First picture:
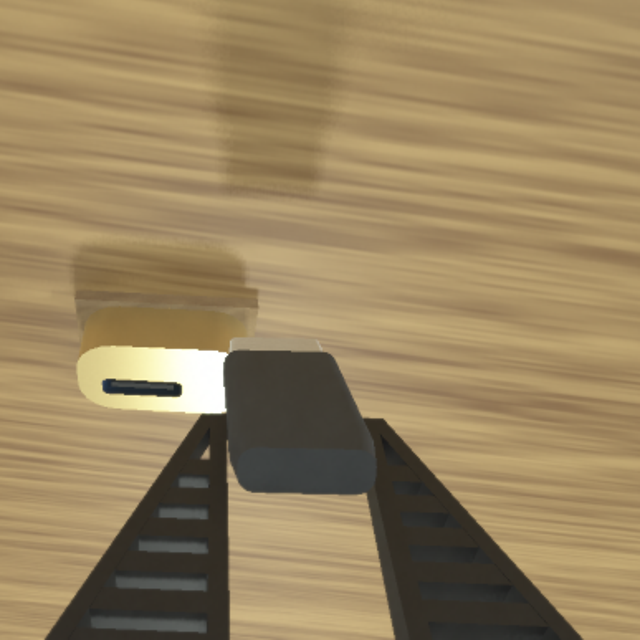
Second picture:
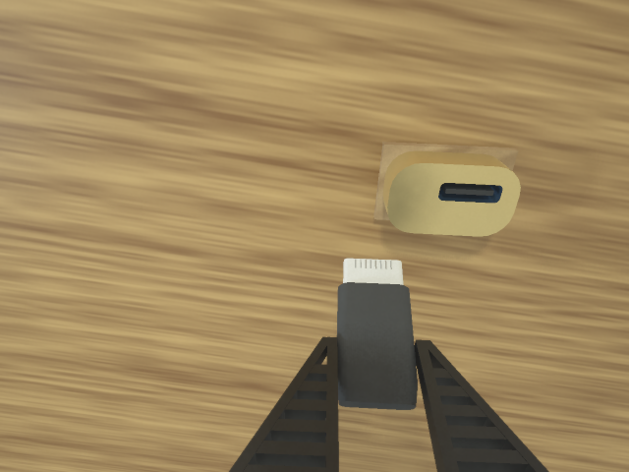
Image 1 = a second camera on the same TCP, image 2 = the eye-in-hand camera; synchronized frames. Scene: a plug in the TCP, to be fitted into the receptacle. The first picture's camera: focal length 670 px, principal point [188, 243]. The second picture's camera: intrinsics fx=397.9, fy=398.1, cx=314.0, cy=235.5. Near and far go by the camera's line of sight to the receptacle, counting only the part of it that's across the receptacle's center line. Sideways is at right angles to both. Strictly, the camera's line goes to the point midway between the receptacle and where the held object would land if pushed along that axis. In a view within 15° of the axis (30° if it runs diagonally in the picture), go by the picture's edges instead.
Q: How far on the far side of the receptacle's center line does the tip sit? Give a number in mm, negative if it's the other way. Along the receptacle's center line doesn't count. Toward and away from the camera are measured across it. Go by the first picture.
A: -25.2

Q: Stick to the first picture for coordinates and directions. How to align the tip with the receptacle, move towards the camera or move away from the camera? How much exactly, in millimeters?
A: away, 25.2 mm

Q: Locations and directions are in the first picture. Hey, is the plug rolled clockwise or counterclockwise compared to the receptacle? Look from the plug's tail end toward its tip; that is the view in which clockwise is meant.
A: counterclockwise

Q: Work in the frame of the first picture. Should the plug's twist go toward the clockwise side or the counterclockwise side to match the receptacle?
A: clockwise

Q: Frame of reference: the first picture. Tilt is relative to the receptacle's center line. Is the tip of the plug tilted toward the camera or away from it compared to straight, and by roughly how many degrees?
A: Away from the camera, 27°
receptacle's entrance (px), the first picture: [142, 388]
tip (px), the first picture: [274, 349]
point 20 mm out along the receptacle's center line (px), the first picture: [134, 456]
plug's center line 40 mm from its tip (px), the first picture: [299, 444]
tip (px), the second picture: [372, 263]
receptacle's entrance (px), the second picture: [470, 193]
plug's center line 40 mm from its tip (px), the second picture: [376, 377]
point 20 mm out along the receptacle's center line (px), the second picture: [491, 219]
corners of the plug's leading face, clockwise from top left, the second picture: [344, 257], [402, 259], [399, 268], [343, 266]
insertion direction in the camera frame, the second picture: [0.03, -0.49, 0.87]
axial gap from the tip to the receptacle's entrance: 6.5 mm
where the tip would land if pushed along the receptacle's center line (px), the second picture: [370, 253]
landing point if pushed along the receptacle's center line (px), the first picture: [272, 328]
